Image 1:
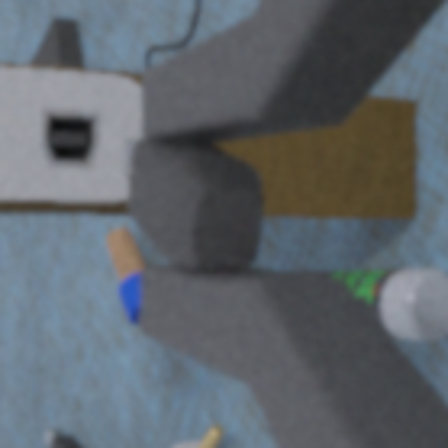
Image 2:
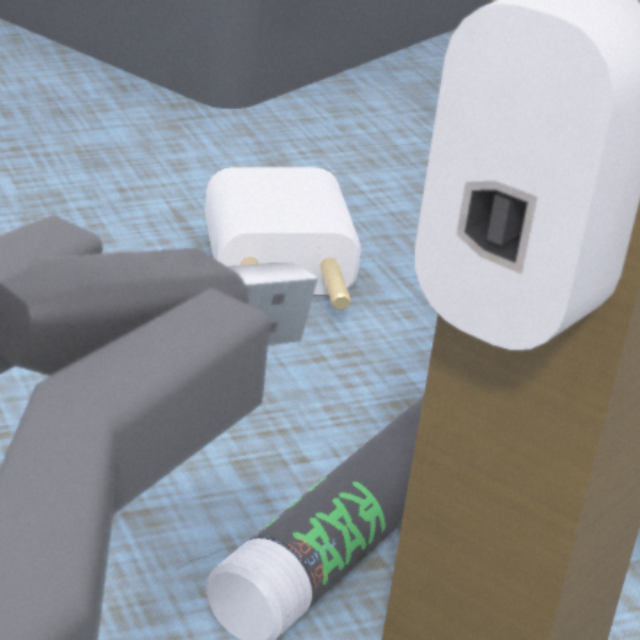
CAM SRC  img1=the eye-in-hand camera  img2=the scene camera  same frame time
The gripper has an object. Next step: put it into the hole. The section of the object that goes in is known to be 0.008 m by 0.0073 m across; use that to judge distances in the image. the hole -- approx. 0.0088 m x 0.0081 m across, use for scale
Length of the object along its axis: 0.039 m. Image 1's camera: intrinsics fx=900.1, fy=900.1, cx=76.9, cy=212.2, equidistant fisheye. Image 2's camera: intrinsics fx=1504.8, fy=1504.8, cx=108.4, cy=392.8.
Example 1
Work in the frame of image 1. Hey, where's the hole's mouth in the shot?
[70, 138]

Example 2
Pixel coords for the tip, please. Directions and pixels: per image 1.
[150, 165]

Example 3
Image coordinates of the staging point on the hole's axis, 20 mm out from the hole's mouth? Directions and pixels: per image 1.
[113, 132]

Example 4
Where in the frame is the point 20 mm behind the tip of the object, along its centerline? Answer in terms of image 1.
[183, 192]

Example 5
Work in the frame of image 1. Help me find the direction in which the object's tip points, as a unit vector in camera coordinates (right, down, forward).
[-0.12, -0.21, 0.97]

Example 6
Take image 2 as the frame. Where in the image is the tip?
[290, 296]

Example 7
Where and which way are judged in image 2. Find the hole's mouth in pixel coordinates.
[494, 222]

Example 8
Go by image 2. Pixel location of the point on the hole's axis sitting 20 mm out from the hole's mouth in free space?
[403, 273]

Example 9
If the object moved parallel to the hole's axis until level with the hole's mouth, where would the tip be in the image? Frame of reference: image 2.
[458, 206]

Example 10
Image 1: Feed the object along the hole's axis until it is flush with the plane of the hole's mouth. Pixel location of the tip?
[69, 170]

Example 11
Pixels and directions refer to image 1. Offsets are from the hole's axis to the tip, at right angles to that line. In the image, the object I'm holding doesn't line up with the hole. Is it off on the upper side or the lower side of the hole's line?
lower

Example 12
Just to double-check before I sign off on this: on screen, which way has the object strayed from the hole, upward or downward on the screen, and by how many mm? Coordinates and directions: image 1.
Downward, 5 mm

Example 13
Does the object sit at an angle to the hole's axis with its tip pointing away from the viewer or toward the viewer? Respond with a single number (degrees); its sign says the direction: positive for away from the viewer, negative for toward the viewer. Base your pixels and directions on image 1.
14

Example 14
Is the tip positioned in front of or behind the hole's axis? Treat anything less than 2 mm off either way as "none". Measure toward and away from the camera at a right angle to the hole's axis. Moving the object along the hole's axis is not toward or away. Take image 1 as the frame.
none

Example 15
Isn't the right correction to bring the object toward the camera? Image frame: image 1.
No
